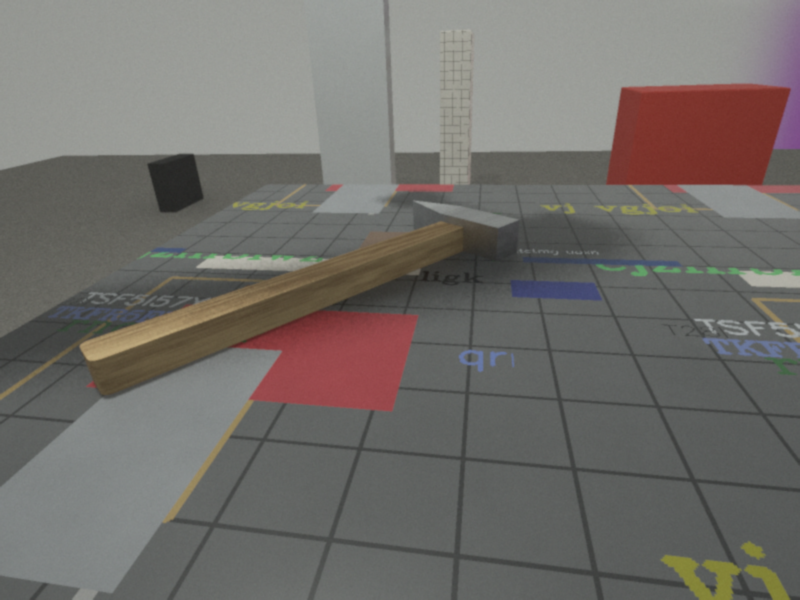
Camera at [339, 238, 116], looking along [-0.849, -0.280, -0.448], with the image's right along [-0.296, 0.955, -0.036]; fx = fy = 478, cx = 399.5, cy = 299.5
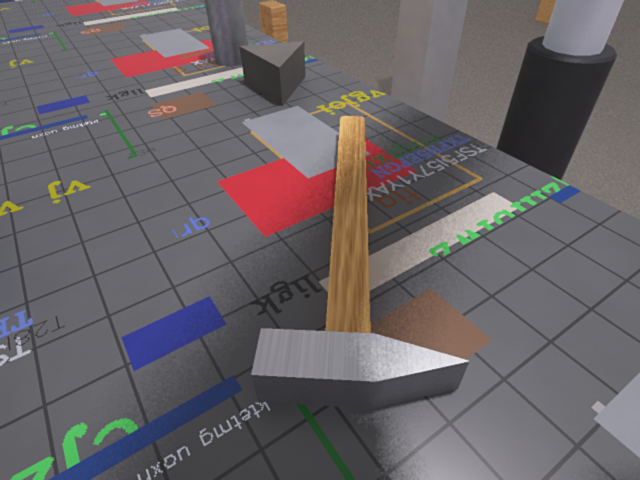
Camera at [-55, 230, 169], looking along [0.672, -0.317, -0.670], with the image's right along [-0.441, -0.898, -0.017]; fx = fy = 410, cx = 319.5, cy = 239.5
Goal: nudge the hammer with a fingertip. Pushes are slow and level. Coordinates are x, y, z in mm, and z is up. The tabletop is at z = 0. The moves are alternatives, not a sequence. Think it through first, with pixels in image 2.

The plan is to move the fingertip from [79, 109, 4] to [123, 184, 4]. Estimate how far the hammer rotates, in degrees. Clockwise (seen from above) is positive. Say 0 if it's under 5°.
Center of mass: [342, 335]
Path: [411, 249] to [263, 244]
Looking along the push, its line passes 66 mm right of the center of mass.
Pushing on the right turns it counterclockwise.
Answer: -44

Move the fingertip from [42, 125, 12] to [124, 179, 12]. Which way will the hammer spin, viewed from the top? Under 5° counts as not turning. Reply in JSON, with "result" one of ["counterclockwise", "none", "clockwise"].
Center of mass: [342, 335]
Path: [429, 294] to [269, 230]
Looking along the push, its line passes 43 mm right of the center of mass.
Pushing on the right turns it counterclockwise.
Answer: {"result": "counterclockwise"}

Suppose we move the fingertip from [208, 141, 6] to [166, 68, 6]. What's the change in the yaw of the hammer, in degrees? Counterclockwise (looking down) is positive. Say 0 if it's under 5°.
Center of mass: [342, 335]
Path: [277, 158] to [387, 160]
Looking along the push, its line passes 162 mm left of the center of mass.
Pushing on the left turns it clockwise.
Answer: -15

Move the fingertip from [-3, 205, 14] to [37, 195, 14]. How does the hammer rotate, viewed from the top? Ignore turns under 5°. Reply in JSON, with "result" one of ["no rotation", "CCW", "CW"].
Center of mass: [342, 335]
Path: [328, 453] to [306, 355]
Looking along the push, its line passes 18 mm left of the center of mass.
Pushing on the left turns it clockwise.
Answer: {"result": "CW"}

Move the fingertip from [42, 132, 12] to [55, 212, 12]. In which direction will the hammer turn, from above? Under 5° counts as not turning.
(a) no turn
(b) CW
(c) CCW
Center of mass: [342, 335]
Path: [418, 298] to [254, 341]
Looking along the push, its line passes 8 mm right of the center of mass.
Pushing on the right turns it counterclockwise.
Answer: c
